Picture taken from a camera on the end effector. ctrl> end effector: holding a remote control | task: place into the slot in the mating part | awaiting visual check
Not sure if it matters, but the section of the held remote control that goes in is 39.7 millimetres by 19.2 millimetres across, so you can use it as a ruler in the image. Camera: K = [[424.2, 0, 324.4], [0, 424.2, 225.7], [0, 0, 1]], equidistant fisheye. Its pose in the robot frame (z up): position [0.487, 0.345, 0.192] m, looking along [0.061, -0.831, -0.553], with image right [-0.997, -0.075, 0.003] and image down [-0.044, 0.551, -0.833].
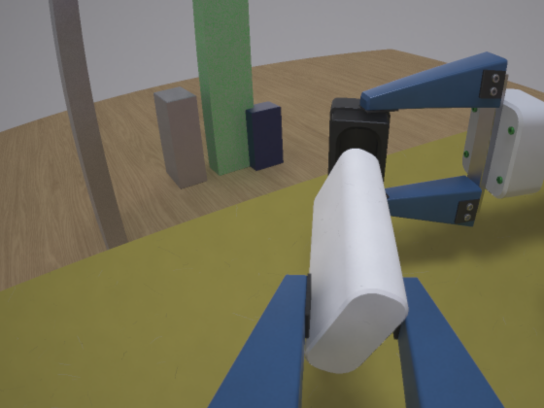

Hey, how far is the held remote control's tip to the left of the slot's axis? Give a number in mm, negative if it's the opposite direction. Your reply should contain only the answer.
5

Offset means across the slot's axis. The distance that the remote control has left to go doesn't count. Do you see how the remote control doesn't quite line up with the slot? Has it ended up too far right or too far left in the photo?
It's ended up too far left.

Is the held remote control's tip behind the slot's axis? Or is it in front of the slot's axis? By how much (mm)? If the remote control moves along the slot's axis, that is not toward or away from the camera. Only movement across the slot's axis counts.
in front, 4 mm

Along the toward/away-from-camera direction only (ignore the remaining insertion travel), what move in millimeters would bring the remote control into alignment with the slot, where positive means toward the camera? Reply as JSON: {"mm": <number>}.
{"mm": -4}

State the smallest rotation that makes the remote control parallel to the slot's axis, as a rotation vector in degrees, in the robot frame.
[1, 0, -4]

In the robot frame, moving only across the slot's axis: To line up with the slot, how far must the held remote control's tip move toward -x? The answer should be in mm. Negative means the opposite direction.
5

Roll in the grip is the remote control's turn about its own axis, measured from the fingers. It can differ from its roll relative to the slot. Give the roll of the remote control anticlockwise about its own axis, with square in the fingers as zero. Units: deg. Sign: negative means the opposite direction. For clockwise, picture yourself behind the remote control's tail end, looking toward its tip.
-26

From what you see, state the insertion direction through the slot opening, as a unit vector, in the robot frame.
[0.00, -1.00, 0.01]

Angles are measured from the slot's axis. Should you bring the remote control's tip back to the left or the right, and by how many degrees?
The right, 4°

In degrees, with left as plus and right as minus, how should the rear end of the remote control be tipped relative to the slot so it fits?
+4°

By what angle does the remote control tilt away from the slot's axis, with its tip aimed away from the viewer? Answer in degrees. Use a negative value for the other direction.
0

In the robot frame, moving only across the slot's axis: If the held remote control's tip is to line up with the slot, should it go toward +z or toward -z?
-z

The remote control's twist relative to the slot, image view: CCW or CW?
CW

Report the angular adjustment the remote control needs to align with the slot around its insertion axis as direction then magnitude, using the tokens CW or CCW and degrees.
CCW 26

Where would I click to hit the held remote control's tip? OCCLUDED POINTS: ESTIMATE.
[345, 185]

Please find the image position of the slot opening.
[357, 165]

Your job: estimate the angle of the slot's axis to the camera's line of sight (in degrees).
26 degrees

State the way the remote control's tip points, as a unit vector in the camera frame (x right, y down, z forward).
[0.01, -0.57, 0.82]

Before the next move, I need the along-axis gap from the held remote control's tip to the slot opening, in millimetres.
30 mm

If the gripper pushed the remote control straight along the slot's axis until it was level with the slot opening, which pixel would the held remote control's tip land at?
[347, 158]

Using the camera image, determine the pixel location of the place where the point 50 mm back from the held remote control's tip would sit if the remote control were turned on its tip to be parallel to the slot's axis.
[341, 251]

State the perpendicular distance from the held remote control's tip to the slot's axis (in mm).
7 mm
